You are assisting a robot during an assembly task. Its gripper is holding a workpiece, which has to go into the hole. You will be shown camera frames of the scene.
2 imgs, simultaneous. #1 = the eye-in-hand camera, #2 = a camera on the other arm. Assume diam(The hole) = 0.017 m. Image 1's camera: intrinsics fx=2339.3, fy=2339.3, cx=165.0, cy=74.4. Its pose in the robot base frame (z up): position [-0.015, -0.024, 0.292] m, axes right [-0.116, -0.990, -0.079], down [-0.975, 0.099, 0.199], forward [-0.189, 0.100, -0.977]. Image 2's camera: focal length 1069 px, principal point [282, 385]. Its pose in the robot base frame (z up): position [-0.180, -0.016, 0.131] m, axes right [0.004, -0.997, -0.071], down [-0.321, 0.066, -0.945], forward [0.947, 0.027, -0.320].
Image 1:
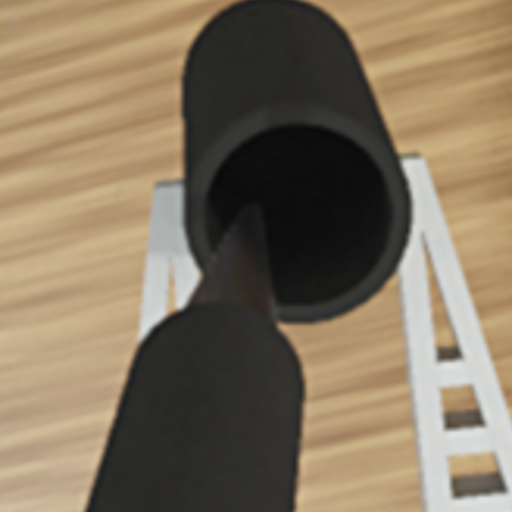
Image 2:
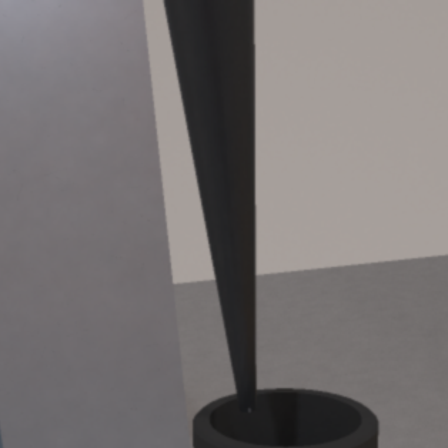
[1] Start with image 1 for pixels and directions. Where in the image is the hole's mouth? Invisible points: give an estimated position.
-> [298, 215]
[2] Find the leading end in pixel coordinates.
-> [250, 212]
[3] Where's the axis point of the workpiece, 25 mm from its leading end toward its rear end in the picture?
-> [234, 294]
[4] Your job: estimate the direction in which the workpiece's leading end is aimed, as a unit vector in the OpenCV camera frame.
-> [0.09, -0.20, 0.98]
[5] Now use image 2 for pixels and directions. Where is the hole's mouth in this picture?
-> [285, 417]
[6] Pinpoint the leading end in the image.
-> [248, 409]
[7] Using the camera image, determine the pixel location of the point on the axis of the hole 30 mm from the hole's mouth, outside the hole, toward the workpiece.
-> [286, 142]
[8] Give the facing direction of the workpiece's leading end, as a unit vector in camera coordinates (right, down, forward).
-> [0.08, 0.94, 0.32]
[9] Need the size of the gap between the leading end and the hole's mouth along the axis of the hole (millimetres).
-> 0.6
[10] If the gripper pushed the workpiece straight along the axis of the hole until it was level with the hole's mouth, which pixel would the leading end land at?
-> [248, 414]
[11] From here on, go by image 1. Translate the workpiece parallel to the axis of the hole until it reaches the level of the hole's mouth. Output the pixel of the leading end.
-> [250, 210]
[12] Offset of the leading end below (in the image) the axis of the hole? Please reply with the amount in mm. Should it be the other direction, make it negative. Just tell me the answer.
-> -0.4
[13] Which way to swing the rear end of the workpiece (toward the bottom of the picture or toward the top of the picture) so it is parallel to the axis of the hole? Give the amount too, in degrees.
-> 0°
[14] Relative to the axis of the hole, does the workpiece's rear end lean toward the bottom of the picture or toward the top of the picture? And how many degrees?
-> 0°
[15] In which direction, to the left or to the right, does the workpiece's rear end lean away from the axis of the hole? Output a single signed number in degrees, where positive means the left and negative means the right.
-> 5
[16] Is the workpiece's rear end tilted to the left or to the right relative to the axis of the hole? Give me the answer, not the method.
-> Left
